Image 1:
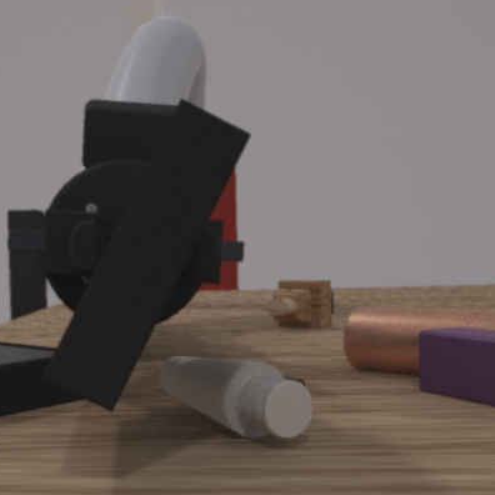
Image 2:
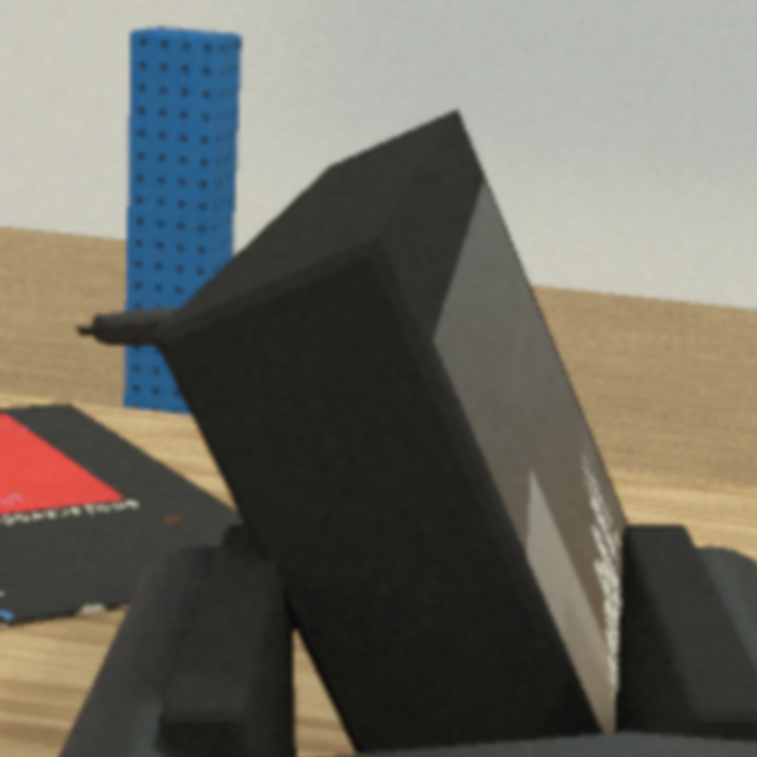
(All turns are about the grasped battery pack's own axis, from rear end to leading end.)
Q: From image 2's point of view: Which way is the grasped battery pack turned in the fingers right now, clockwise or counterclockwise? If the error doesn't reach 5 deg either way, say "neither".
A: Counterclockwise
